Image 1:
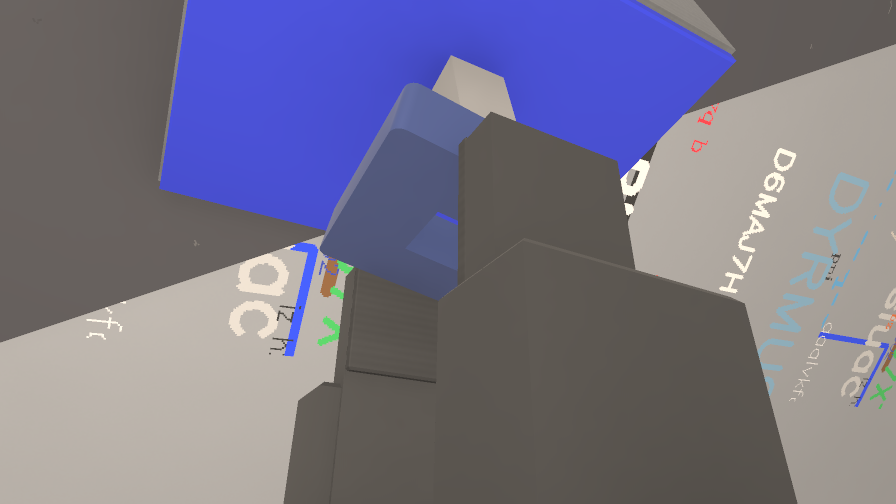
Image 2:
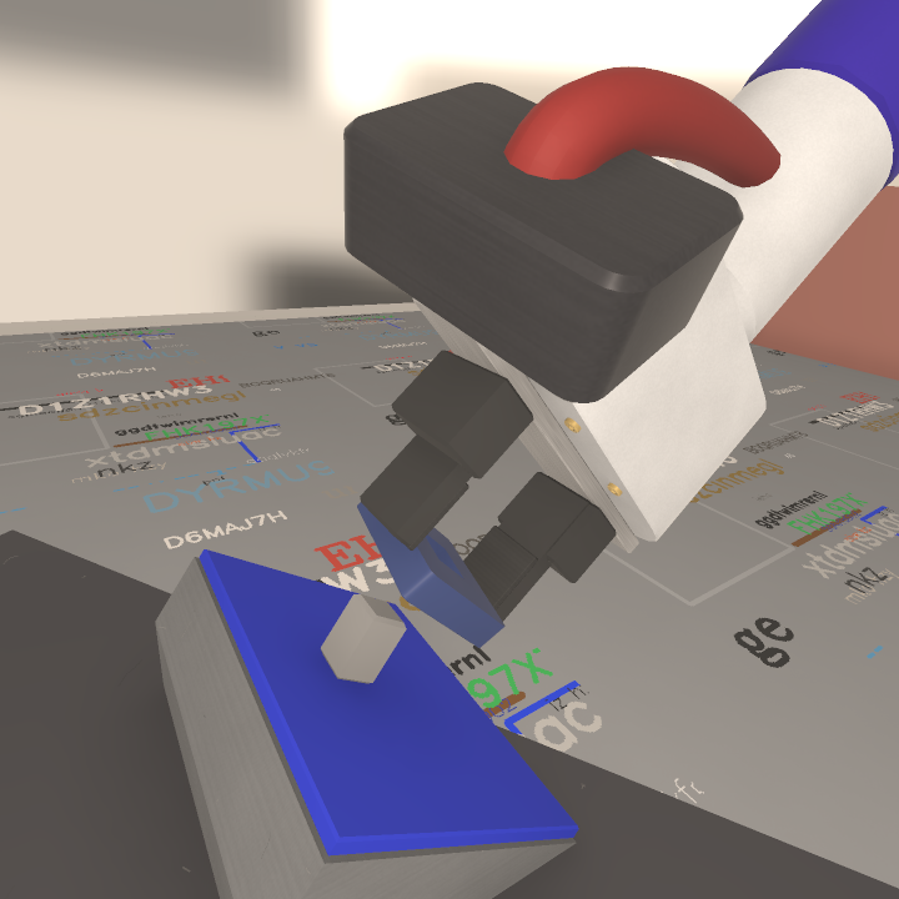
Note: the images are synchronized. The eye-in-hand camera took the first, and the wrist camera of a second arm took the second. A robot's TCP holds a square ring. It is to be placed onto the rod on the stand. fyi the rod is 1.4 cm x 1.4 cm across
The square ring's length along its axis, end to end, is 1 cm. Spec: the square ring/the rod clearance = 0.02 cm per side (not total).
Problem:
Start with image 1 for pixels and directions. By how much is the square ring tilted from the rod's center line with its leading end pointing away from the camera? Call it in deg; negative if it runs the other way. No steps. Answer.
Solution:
-3
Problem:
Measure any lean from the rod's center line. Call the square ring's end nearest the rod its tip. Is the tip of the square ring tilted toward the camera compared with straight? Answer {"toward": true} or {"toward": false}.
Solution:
{"toward": true}
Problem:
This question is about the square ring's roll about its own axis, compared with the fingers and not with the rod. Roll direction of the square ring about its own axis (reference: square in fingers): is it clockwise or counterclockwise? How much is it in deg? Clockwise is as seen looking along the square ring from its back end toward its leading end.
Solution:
counterclockwise, 1°
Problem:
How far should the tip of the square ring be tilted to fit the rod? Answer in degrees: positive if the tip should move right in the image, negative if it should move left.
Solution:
-16°
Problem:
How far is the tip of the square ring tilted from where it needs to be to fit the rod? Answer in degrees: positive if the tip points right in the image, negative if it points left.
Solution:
+16°
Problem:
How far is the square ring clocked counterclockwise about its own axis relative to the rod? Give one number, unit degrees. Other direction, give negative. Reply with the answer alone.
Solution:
0
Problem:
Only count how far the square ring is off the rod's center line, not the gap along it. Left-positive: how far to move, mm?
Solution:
-4 mm
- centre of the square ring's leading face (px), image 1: (464,203)
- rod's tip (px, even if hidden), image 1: (474,149)
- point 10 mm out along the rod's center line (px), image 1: (481,181)
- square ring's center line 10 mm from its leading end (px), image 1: (455,244)
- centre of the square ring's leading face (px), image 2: (417,576)
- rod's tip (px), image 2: (382,608)
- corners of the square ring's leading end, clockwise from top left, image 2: (354,503), (428,559), (481,650), (402,599)
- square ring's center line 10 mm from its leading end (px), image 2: (441,555)
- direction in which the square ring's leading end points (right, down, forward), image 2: [-0.75, 0.66, 0.06]
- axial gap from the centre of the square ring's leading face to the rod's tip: 15 mm
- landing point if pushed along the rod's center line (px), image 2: (392,615)
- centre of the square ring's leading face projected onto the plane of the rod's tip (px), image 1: (456,154)
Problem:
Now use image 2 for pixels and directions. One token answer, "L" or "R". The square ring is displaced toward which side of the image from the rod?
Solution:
R
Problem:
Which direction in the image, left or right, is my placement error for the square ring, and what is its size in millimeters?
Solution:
Right, 4 mm
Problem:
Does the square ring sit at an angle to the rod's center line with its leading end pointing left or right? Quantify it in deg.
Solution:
left, 16°
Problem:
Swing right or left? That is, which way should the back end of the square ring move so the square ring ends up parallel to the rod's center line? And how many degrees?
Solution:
left, 16°
